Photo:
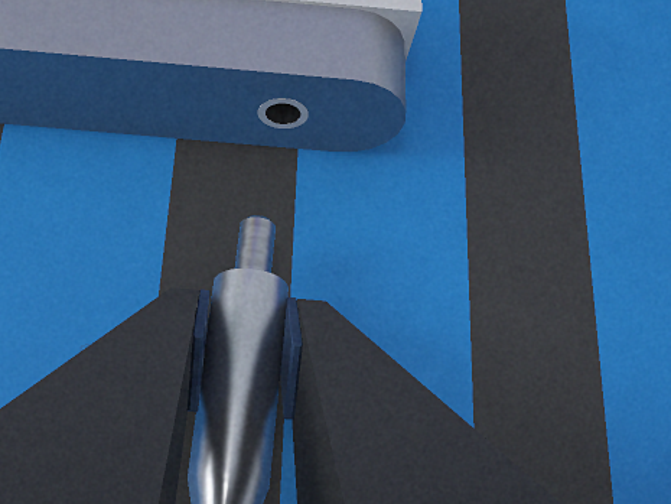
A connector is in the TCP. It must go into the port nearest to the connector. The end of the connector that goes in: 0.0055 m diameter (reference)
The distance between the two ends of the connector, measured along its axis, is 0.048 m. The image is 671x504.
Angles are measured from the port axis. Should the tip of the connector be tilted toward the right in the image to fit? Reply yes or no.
no
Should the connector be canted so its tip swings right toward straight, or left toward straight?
Left
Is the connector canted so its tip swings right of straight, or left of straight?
Right
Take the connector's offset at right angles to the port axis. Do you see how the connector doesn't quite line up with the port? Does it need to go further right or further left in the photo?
It needs to go further right.
